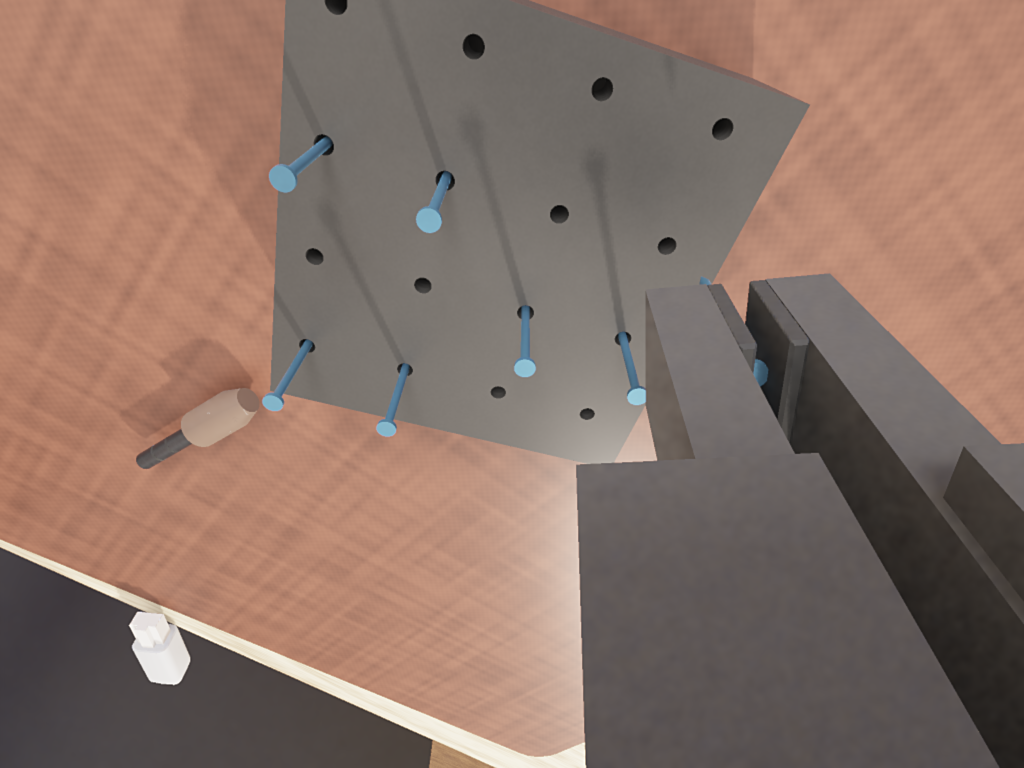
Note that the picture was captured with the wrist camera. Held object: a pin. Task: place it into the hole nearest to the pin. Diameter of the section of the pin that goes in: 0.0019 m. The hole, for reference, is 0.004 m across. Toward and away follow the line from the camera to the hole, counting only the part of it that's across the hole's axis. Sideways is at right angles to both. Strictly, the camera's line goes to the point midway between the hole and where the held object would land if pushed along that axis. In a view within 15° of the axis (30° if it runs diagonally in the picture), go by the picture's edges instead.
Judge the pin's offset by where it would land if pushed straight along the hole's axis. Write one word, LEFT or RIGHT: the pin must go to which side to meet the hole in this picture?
LEFT
